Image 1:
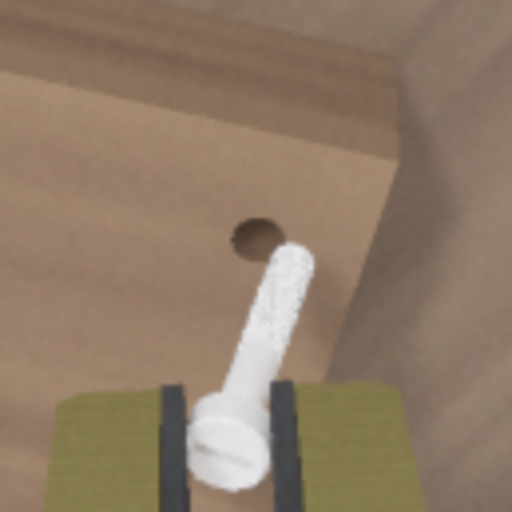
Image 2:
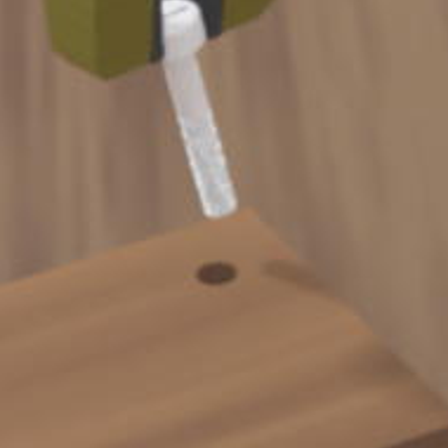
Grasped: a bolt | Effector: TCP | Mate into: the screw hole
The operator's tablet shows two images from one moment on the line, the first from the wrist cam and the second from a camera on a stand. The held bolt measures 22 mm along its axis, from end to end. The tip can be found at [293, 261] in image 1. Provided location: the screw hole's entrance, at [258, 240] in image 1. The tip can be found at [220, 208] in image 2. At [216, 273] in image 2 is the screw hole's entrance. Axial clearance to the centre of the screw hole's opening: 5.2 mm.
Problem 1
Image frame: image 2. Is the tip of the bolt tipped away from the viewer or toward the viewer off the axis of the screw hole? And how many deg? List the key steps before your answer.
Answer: If it were straight, the bolt would be seen about 59° from end-on
It's seen about 53° from end-on
Its rear end leans 59 - 53 = 6° toward the viewer, so its tip points away from the viewer
So: 6° away
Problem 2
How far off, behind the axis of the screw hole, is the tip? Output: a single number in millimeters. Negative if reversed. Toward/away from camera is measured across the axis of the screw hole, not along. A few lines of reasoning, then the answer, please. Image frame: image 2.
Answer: Image 2: tip at [220, 208], screw hole at [216, 273]
Image 1: tip at [293, 261], screw hole at [258, 240]
Let g be the gap along the axis, d the offset away from image 2's camera, and s the offset to the right in image 2
s ≈ 0.9 mm
In image 2 it looks 6.0 mm out along the axis: 0.84 g + 0.54 d = 6.0
In image 1 it looks 1.3 mm out along the axis: 0.56 g - 0.67 d + 0.48 s = 1.3
Solving: g = 5.2 mm, d = 3.0 mm
So: +3.0
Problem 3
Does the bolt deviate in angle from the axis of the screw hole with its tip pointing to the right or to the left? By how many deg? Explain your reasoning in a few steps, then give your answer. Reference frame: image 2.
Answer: Tip at [220, 208]
20 mm back along its center line: [171, 33]
If it were straight, that would be at [204, 15]
The difference has a component of 33.9 px to the left
At about 11.34 px/mm, that's 33.9 / 11.34 = 3.0 mm
Its rear end leans asin(3.0 / 20) = 9° that way, so its tip points to the right
So: 9° right
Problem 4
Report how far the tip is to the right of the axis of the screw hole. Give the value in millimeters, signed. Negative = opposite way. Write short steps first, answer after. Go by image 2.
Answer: Tip at [220, 208], screw hole at [216, 273]
Gap along the axis ≈ 5.2 mm
Pushed straight in, it lands at [224, 255]
Its miss has a component of 9.7 px to the right
Scale that way ≈ 10.84 px/mm
Offset = 9.7 / 10.84 = 0.9 mm
So: +0.9
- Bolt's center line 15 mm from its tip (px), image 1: [247, 390]
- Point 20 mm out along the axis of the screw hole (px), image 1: [250, 414]
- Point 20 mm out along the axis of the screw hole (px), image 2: [200, 84]
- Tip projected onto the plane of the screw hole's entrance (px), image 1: [294, 219]
